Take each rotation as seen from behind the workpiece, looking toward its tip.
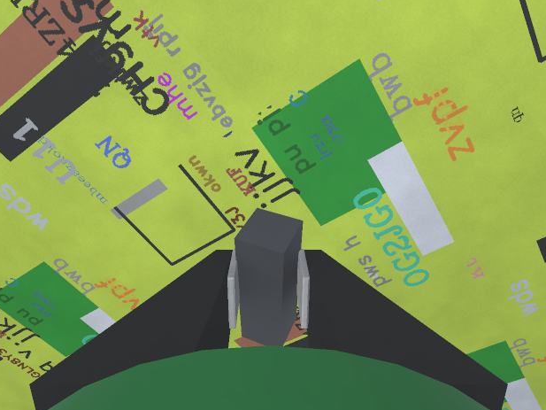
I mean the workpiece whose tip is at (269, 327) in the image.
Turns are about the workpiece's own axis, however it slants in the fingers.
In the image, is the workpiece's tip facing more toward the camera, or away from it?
Away
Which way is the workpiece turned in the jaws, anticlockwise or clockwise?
Clockwise
